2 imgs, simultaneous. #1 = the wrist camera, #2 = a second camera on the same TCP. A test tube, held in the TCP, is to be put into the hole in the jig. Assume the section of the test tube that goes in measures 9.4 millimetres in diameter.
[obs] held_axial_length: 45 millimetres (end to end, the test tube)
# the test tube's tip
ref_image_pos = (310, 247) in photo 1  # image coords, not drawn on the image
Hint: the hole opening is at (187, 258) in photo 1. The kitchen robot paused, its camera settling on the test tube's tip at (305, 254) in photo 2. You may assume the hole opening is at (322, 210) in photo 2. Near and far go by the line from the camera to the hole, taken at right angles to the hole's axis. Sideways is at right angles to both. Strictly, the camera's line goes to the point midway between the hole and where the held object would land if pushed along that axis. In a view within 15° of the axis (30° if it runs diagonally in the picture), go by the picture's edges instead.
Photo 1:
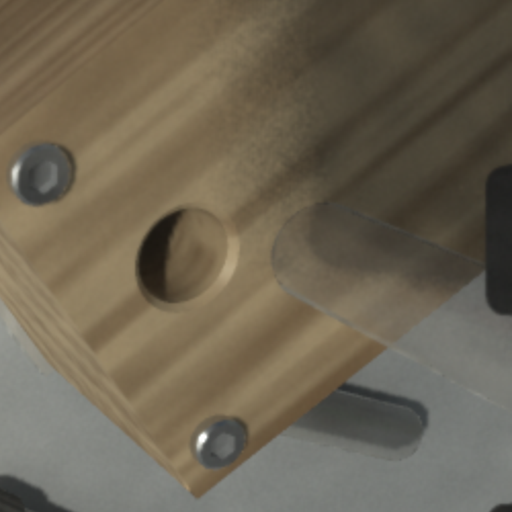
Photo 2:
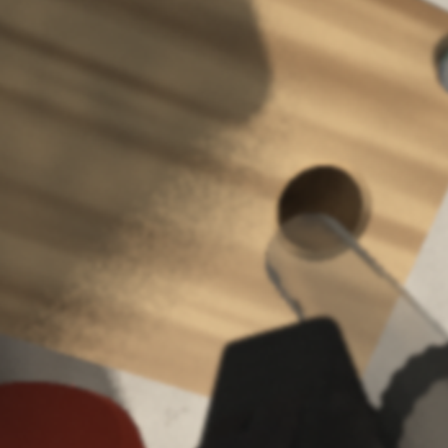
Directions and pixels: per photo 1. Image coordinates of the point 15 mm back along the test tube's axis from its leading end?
(417, 298)
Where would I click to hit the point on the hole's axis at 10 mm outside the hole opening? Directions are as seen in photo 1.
(237, 287)
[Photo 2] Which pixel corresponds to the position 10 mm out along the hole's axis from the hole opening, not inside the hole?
(349, 238)
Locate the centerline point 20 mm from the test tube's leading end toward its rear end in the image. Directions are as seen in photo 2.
(366, 323)
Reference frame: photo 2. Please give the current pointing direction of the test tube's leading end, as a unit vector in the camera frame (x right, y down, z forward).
[-0.35, -0.13, 0.93]
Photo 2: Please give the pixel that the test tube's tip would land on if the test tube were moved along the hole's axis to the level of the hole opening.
(267, 209)
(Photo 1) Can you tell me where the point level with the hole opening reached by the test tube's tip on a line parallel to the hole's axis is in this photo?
(225, 206)
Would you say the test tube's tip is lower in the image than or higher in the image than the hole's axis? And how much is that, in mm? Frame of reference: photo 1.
6.5 mm higher
